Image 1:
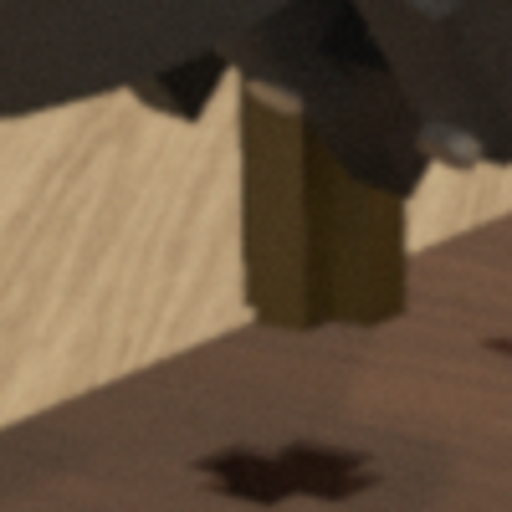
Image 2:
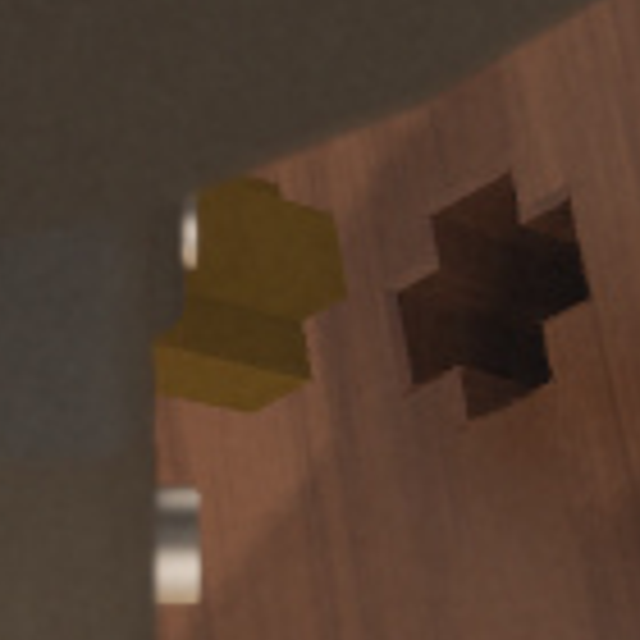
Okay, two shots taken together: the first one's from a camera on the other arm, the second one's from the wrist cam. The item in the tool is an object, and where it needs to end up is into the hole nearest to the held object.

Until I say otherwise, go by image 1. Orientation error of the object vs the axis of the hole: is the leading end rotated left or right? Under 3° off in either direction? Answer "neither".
neither

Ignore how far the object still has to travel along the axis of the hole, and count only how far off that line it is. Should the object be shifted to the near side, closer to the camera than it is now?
Yes

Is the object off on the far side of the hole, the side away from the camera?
Yes

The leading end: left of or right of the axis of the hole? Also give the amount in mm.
Right, 3.1 mm

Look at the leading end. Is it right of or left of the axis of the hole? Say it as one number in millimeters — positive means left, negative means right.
-3.1

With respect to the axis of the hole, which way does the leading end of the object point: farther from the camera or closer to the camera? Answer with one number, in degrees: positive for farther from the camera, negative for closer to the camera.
-1

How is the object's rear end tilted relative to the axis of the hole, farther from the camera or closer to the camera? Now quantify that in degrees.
Farther, 1°
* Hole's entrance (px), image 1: (286,471)
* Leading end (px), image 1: (324,309)
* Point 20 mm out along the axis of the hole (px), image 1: (284,238)
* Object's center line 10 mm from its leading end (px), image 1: (322,191)
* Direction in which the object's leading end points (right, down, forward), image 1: [0.09, 0.95, 0.30]
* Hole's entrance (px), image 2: (482,293)
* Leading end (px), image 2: (264,298)
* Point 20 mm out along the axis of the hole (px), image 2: (239,213)
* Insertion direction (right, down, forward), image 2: [0.73, 0.23, 0.64]
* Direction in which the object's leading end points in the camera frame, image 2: [0.74, 0.20, 0.65]
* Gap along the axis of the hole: 12.2 mm
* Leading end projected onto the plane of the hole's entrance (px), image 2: (408,341)
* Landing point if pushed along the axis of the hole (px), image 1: (324,449)

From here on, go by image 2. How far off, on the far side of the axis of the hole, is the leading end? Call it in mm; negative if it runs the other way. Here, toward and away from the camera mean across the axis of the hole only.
4.6

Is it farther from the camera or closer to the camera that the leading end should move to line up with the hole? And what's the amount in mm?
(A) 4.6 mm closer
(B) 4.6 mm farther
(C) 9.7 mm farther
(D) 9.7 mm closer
A
